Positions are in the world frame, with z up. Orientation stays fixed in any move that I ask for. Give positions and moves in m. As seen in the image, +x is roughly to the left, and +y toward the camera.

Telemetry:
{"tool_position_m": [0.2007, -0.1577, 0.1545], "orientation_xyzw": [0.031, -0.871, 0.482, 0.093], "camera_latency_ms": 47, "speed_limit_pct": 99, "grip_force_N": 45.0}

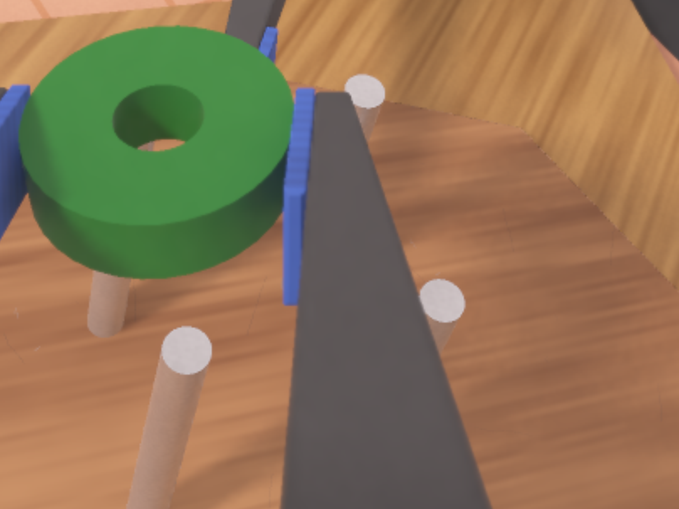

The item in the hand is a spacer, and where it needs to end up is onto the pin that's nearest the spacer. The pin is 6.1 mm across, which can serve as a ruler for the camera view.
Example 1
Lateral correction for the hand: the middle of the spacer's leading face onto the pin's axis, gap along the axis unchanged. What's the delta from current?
[-0.0067, -0.0001, 0.0000]
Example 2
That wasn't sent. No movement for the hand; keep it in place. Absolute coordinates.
[0.2007, -0.1577, 0.1545]
